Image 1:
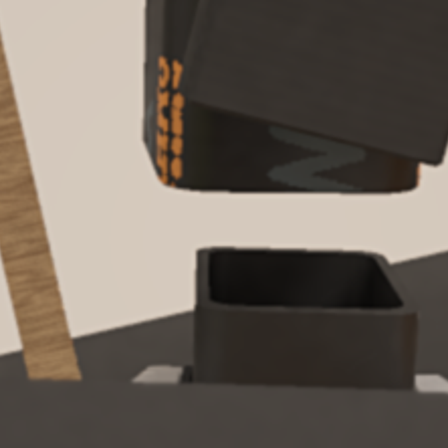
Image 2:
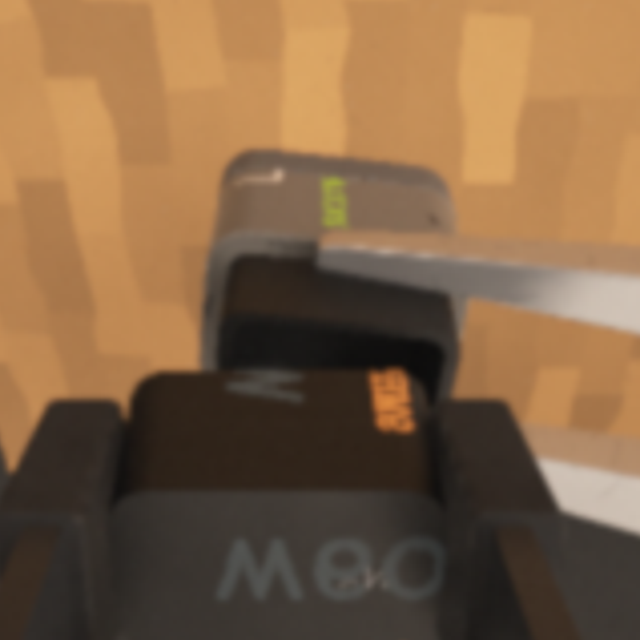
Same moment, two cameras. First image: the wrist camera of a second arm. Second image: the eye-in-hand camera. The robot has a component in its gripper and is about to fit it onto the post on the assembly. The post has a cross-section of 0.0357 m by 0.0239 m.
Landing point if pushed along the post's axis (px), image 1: (266, 263)
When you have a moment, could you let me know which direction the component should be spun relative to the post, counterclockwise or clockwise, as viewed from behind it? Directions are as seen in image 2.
Clockwise
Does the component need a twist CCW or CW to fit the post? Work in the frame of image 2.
It needs a 6° twist CW.
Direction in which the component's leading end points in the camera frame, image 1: [-0.03, 0.98, 0.22]
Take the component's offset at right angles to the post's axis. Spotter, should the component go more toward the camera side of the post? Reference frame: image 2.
Yes
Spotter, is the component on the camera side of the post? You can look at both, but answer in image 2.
No
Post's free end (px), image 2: (333, 390)
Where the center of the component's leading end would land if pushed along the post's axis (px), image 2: (280, 403)
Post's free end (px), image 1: (298, 277)
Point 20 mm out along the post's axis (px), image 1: (305, 104)
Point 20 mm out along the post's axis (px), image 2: (333, 474)
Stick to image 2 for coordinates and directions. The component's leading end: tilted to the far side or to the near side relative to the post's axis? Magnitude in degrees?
0°
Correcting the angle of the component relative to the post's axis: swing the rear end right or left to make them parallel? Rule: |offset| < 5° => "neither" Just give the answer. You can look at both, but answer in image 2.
neither
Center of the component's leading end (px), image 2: (277, 453)
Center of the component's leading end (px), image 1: (270, 162)
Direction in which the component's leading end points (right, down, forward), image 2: [0.00, -0.56, 0.83]
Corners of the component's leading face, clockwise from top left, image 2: (126, 368), (429, 368), (413, 529), (141, 529)
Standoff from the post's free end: 12 mm
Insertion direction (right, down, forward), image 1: [-0.03, 0.98, 0.18]
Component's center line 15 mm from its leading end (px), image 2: (277, 524)
